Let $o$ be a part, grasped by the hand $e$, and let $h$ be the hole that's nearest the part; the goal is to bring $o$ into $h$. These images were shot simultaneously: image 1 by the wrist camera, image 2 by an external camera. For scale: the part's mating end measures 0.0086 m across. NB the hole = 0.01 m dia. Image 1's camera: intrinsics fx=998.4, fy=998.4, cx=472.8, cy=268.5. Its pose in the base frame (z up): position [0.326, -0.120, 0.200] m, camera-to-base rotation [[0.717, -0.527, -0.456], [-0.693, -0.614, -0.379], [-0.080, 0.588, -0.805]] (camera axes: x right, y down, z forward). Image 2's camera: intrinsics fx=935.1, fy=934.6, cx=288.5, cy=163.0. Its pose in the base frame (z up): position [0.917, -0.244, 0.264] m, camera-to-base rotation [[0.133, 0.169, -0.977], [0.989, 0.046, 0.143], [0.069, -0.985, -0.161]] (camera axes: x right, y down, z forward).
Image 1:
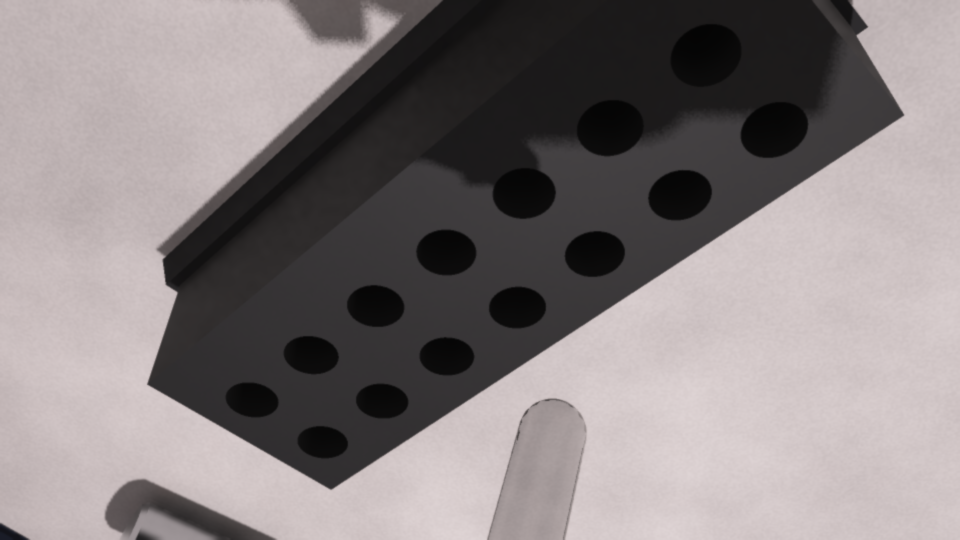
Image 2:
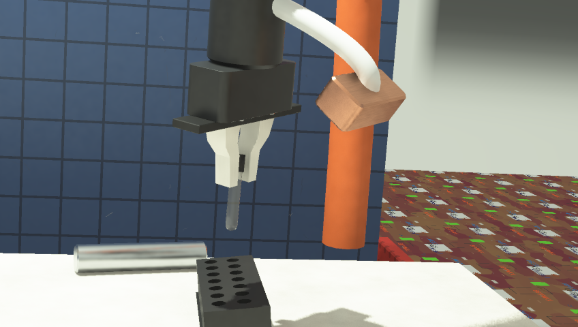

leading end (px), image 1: (558, 407)
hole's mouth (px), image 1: (524, 193)
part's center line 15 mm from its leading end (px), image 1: (535, 503)
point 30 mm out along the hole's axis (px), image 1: (532, 326)
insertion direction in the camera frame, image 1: [0.00, -0.65, 0.76]
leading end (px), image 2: (230, 230)
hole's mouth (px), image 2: (239, 286)
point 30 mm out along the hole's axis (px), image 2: (237, 246)
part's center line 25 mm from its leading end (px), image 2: (234, 195)
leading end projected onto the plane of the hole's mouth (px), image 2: (234, 286)
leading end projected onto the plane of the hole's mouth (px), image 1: (541, 209)

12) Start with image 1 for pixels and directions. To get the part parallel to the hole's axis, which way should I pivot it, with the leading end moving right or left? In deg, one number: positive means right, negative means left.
-14.2

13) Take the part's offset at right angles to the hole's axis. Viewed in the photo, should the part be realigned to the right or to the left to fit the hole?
Left

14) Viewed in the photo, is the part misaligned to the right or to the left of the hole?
Right

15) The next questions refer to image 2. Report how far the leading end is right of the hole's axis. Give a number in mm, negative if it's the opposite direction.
-4.2

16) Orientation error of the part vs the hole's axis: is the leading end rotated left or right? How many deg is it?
left, 8.6 deg

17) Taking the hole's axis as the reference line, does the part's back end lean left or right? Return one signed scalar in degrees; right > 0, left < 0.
8.6
